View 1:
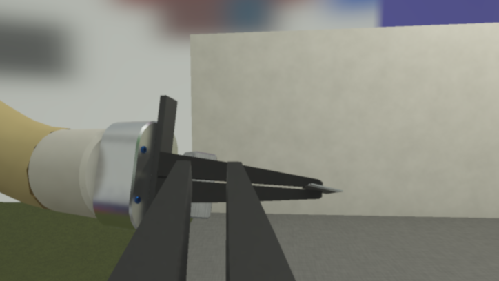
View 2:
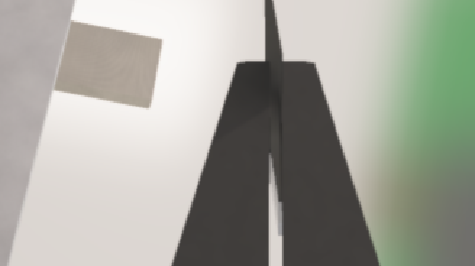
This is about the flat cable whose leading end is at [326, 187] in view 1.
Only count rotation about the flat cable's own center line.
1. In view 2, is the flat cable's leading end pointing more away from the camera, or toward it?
Away
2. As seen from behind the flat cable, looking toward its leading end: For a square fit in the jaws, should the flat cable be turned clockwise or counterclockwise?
Clockwise
